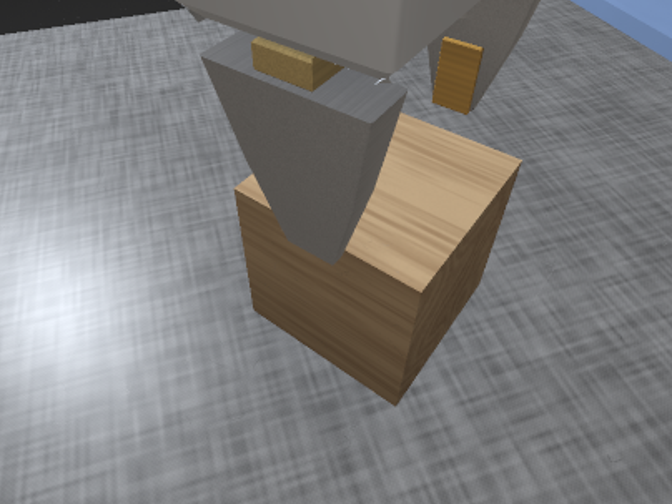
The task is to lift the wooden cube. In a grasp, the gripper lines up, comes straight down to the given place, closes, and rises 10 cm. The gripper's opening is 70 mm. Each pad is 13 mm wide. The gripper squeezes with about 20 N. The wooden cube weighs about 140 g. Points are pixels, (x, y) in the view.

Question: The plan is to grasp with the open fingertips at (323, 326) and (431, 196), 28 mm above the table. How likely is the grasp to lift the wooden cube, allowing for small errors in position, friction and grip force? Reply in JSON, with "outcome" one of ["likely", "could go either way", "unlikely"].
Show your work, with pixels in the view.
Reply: Way in: clear.
The fingers overlap it by 34 mm from their tips.
Width at the pads: 61 mm
Once gripped, the pads press on it head-on.
Weight: about 140 g
Center of mass: (373, 243), 4 mm horizontally from the middle of where it's gripped
The pads can hold that.
Answer: {"outcome": "likely"}
